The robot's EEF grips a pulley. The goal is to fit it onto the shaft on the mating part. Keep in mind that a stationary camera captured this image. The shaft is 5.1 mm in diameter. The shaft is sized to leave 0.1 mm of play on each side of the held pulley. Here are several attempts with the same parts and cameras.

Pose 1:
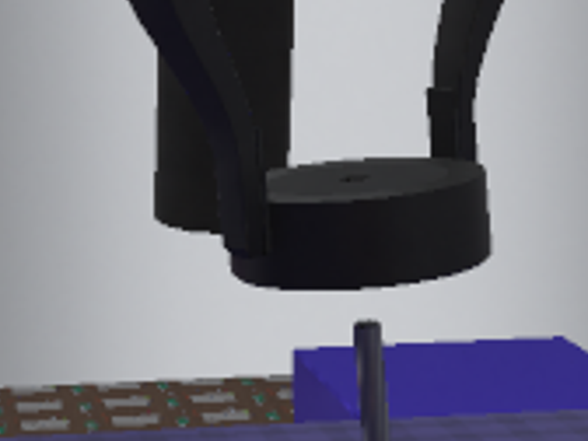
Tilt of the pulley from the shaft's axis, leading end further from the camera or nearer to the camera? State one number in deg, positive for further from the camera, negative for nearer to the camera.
0.0
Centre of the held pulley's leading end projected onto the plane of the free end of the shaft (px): (366, 321)

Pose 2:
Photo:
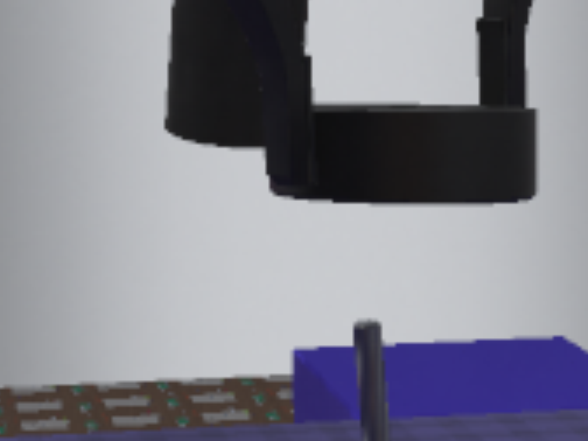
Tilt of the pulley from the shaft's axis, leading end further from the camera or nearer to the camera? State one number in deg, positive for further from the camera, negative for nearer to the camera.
-5.6
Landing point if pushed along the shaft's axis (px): (412, 325)

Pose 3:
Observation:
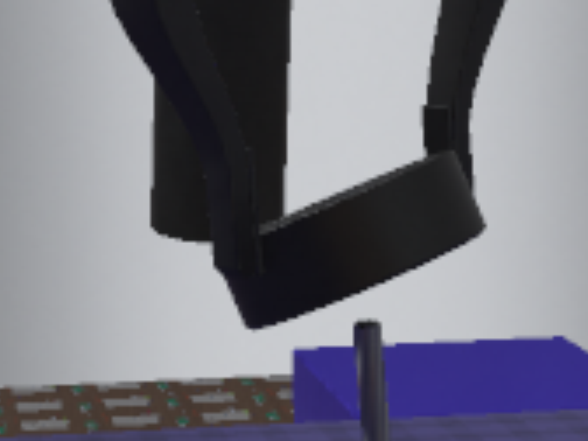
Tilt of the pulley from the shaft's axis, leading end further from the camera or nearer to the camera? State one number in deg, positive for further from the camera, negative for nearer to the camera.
-7.1
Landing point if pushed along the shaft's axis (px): (370, 322)

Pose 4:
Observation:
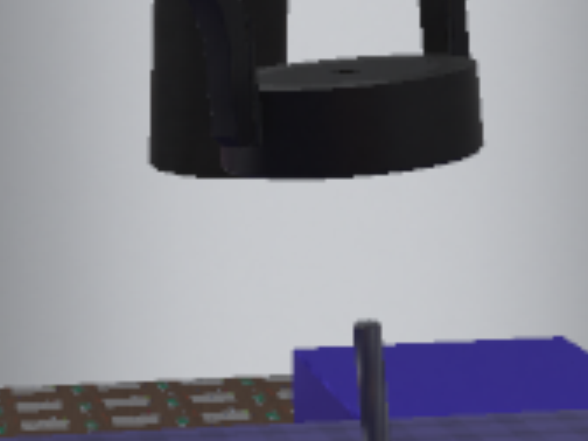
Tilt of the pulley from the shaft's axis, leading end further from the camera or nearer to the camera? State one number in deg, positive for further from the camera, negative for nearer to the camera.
0.0
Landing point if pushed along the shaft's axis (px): (366, 321)

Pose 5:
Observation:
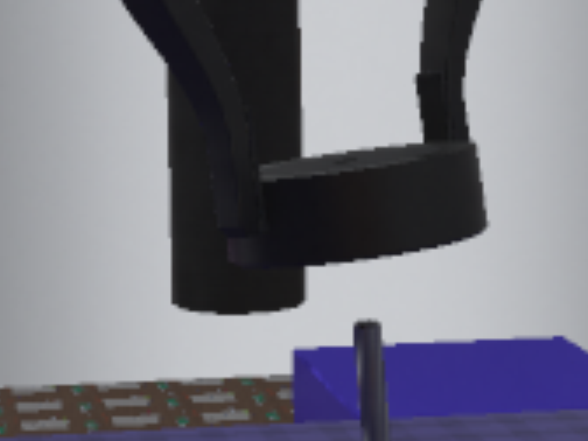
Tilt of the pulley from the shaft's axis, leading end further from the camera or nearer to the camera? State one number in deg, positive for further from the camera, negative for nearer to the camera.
-4.1
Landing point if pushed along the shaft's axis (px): (365, 318)

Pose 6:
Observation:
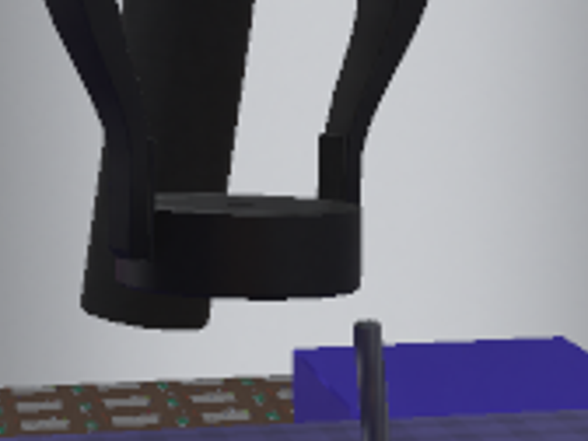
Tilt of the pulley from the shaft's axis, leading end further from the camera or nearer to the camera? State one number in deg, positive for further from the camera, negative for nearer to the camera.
-4.7
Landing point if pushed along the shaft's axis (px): (239, 302)

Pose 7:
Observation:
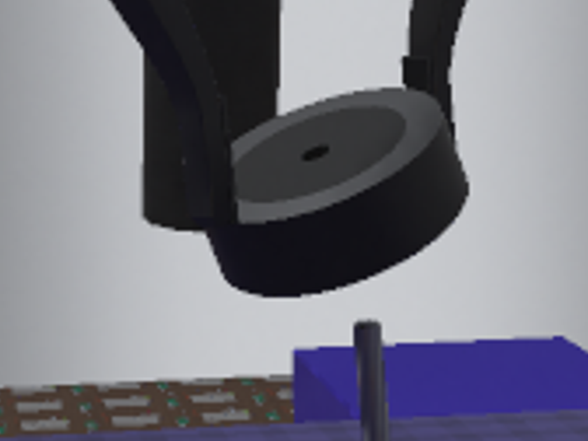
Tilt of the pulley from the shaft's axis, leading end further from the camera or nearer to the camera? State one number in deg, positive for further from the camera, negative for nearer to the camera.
+15.2
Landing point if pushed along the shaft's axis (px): (353, 325)

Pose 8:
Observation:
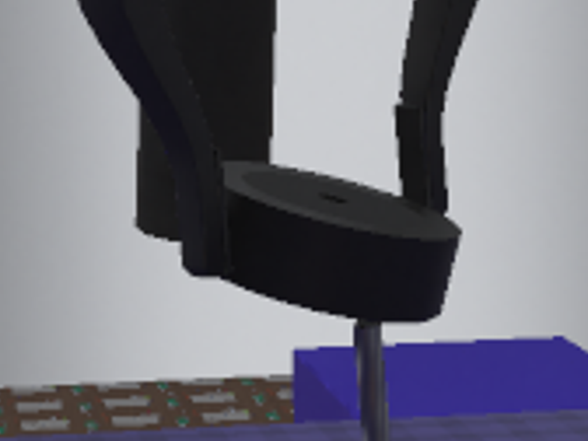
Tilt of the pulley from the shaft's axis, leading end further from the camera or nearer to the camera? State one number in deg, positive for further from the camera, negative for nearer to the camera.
+1.1
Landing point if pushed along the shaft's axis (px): (316, 327)
